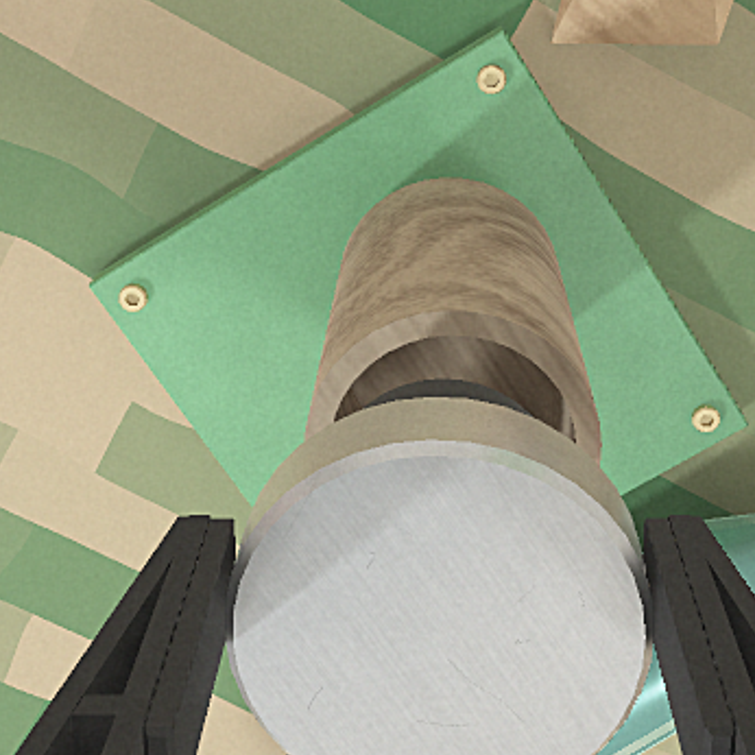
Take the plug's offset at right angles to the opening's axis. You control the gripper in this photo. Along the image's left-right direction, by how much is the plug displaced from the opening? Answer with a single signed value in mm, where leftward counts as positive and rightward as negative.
+1.1 mm
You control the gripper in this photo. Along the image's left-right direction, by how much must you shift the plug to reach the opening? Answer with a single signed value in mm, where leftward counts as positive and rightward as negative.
-1.1 mm
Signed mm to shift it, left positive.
-1.1 mm
